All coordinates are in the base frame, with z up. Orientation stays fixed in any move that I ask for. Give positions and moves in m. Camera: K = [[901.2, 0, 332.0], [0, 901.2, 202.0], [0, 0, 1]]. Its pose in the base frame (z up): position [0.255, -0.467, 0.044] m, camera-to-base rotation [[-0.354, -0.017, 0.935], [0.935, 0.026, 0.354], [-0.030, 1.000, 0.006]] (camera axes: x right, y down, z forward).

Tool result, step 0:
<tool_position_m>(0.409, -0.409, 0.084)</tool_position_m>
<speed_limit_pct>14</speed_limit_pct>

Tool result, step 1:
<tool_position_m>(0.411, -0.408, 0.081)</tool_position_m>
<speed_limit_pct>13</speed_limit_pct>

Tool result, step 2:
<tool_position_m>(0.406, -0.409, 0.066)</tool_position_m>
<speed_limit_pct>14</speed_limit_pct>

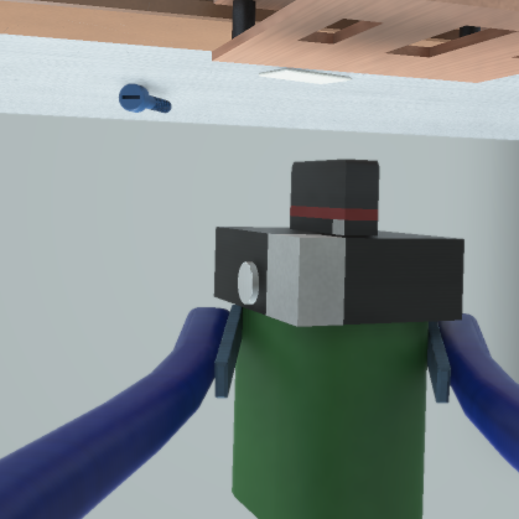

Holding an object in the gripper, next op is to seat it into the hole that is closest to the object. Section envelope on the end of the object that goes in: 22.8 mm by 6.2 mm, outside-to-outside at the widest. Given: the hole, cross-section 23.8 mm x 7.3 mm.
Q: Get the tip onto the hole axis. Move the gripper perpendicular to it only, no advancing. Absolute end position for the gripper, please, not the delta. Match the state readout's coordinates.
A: (0.406, -0.409, 0.066)
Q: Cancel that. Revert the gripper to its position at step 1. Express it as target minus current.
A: (0.005, 0.001, 0.015)
